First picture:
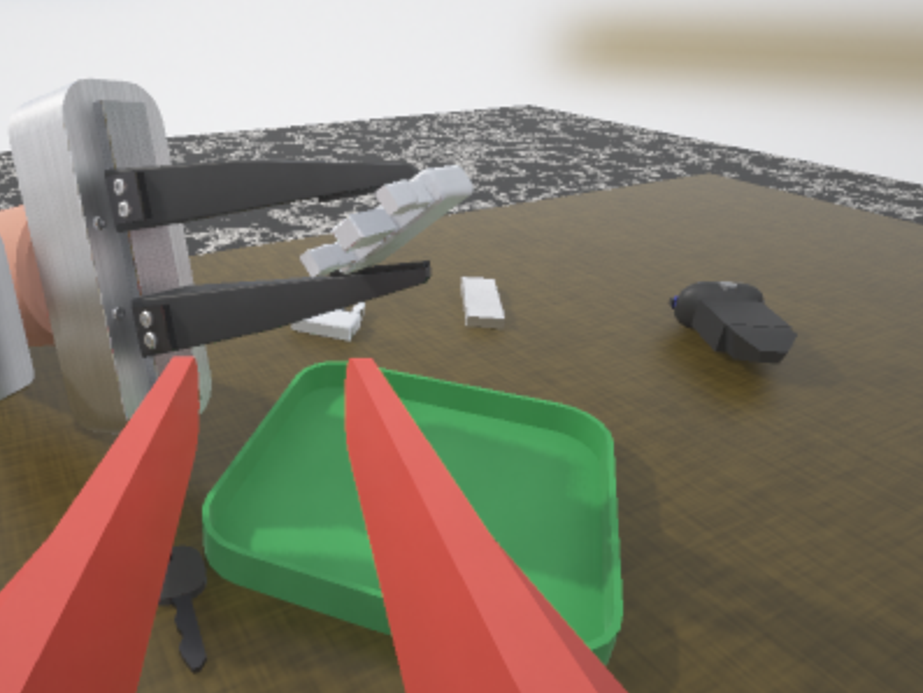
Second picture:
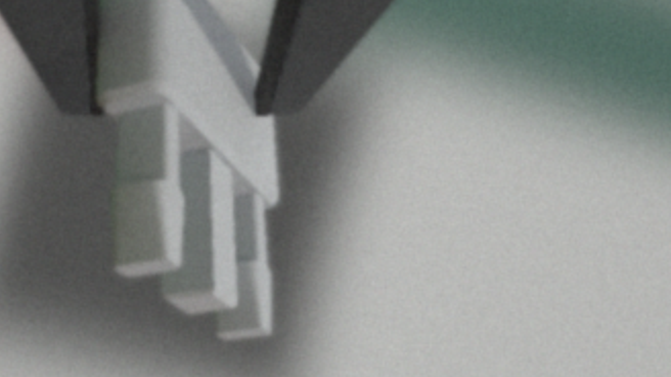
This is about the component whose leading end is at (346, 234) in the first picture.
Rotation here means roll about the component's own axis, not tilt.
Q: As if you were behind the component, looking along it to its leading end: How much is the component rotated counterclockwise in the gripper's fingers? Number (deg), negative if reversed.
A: -28

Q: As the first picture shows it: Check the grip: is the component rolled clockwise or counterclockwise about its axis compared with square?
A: counterclockwise
